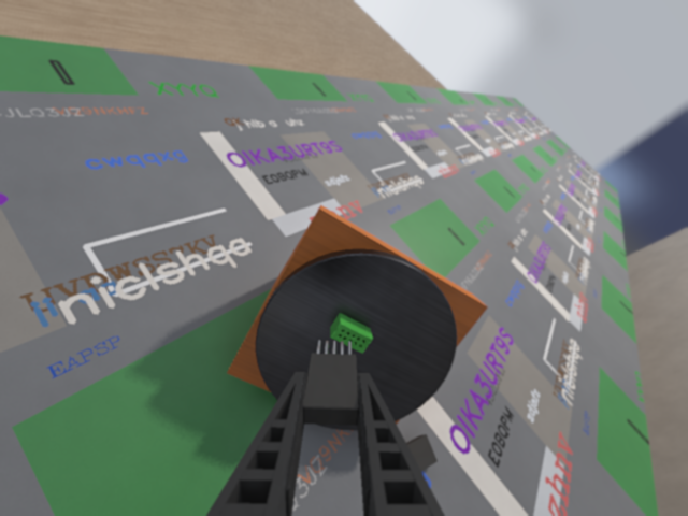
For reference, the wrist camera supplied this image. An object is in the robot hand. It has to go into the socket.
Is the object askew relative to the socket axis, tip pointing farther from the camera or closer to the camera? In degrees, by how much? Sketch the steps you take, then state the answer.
Tip at [334, 345]
20 mm back along its center line: [331, 392]
If it were straight, that would be at [336, 387]
The difference has a component of 5.1 px farther from the camera
At about 3.03 px/mm, that's 5.1 / 3.03 = 1.7 mm
Its tail end leans asin(1.7 / 20) = 5° that way, so its tip points closer to the camera
Answer: Closer, 5 deg
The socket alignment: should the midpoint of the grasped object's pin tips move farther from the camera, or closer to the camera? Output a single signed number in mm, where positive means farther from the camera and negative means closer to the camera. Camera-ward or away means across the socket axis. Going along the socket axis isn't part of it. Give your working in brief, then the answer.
Tip at [334, 345], socket at [351, 338]
Gap along the axis ≈ 19.4 mm
Pushed straight in, it lands at [333, 317]
Its miss has a component of 22.9 px closer to the camera
Scale that way ≈ 2.17 px/mm
Offset = 22.9 / 2.17 = 10.6 mm
Answer: +10.6
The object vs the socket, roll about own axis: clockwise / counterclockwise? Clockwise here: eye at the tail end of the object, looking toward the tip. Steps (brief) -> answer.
Across its tip, its midline runs from [318, 344] to [350, 345]
Matched to the socket, that would run from [320, 338] to [348, 352]
So it's rolled about 29° counterclockwise
Answer: Counterclockwise
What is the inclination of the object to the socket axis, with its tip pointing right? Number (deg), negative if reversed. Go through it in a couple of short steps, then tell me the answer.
Tip at [334, 345]
20 mm back along its center line: [331, 392]
If it were straight, that would be at [336, 387]
The difference has a component of 5.1 px left
At about 3.67 px/mm, that's 5.1 / 3.67 = 1.4 mm
Its tail end leans asin(1.4 / 20) = 4° that way, so its tip points right
Answer: +4
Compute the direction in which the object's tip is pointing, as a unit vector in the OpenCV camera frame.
[0.01, -0.37, 0.93]
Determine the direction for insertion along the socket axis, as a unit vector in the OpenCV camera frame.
[-0.05, -0.28, 0.96]
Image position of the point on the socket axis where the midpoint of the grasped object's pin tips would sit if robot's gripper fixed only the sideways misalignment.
[356, 369]
